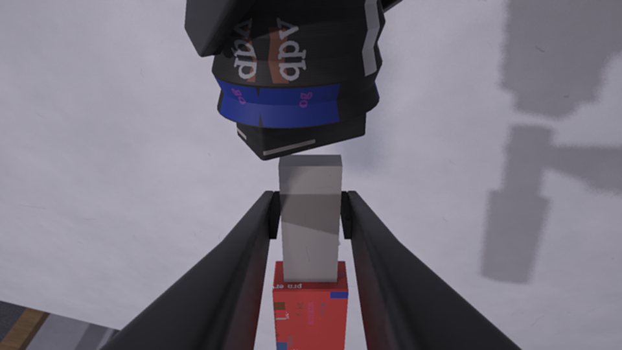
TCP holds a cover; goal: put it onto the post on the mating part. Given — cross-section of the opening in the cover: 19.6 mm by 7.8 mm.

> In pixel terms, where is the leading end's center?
(301, 134)
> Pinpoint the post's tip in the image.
(310, 160)
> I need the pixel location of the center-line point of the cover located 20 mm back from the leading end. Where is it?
(298, 61)
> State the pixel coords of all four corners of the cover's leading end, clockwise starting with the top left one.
(236, 134), (330, 113), (367, 135), (262, 162)
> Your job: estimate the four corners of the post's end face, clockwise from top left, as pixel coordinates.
(279, 154), (340, 154), (342, 166), (278, 166)
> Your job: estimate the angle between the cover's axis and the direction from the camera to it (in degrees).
66
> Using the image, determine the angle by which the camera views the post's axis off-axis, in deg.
62
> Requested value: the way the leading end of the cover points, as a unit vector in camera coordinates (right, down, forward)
[0.02, 0.86, 0.51]
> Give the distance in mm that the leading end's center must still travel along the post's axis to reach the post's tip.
11.5 mm
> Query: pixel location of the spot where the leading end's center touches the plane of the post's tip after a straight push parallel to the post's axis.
(301, 170)
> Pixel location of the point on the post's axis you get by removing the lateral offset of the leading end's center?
(310, 125)
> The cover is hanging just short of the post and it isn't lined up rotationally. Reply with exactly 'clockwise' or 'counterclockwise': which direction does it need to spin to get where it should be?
clockwise
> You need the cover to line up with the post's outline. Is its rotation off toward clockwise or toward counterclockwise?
It's off toward counterclockwise.
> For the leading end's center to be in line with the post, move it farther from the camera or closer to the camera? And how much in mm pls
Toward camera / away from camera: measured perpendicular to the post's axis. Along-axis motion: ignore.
6.6 mm farther
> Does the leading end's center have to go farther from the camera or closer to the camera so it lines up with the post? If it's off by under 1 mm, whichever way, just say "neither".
farther
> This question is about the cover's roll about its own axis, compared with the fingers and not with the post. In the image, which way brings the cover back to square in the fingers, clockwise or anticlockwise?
anticlockwise
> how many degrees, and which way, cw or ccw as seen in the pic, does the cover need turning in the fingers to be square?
15° ccw
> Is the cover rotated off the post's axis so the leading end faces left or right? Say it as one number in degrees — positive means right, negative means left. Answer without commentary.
1
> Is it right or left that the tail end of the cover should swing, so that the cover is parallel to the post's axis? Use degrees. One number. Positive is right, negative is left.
1
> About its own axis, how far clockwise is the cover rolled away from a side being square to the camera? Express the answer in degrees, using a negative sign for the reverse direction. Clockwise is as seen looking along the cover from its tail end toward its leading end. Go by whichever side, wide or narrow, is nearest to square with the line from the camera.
-27
